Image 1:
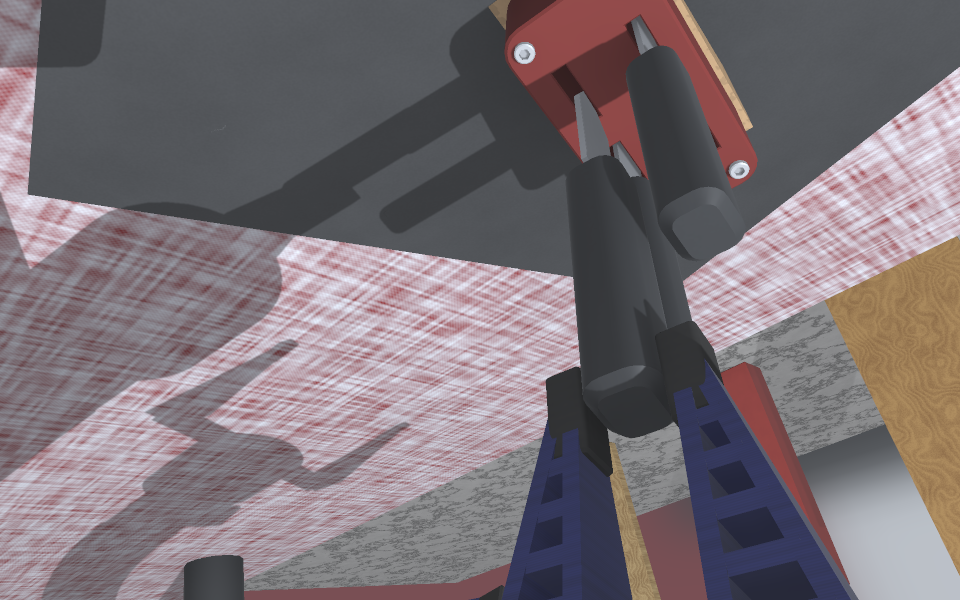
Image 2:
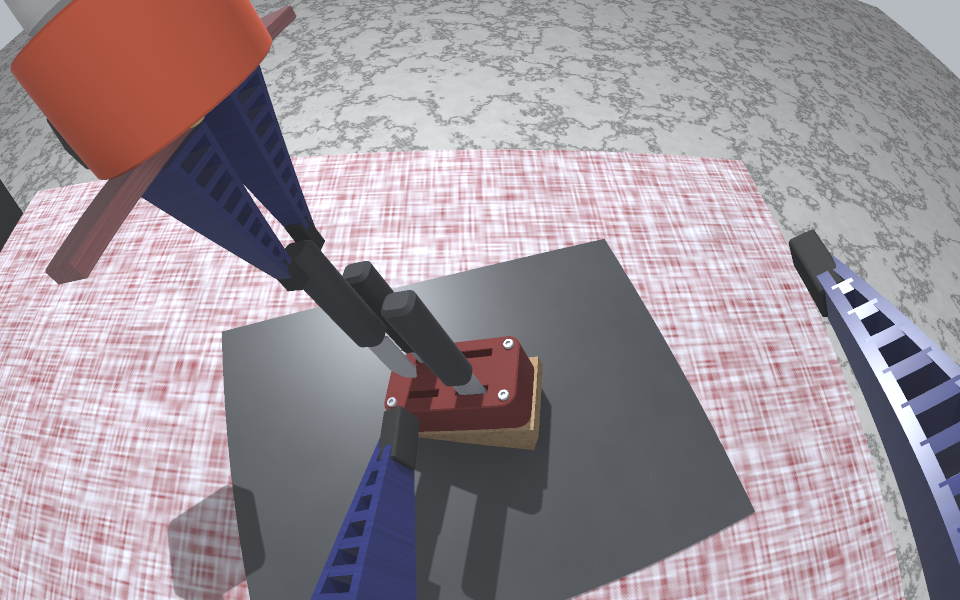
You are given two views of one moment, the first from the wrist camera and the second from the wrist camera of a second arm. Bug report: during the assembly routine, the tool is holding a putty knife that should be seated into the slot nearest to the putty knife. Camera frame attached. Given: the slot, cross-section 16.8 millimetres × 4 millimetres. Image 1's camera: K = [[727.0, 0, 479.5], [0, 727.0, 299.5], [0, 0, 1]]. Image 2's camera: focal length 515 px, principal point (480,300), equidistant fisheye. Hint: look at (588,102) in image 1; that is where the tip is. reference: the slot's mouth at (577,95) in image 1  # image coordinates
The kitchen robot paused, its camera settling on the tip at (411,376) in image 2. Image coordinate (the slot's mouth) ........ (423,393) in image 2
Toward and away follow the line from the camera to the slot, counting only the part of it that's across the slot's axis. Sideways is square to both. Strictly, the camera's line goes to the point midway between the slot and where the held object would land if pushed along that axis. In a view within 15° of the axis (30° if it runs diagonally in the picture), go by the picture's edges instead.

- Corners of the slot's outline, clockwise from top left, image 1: (551,74), (565,65), (601,115), (587,124)
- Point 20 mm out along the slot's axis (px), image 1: (581,135)
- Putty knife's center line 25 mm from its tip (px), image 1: (597,157)
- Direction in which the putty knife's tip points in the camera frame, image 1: [0.04, -0.67, 0.75]
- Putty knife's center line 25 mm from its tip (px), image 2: (385,350)
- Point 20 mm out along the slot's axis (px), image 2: (403,374)
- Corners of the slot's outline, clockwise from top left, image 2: (409,391), (438,389), (437,396), (407,398)
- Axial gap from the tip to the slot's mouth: 11.0 mm
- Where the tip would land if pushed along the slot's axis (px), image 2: (421,387)
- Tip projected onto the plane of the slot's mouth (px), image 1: (586,81)

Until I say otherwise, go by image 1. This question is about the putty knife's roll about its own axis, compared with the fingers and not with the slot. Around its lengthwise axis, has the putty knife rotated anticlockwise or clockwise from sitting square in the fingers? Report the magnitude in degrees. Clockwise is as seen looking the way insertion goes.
0°

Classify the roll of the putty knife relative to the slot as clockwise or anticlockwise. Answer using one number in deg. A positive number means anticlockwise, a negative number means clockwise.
-3

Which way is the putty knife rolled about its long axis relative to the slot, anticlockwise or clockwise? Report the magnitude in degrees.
3° clockwise

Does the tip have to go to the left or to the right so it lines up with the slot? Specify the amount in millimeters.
2.7 mm left
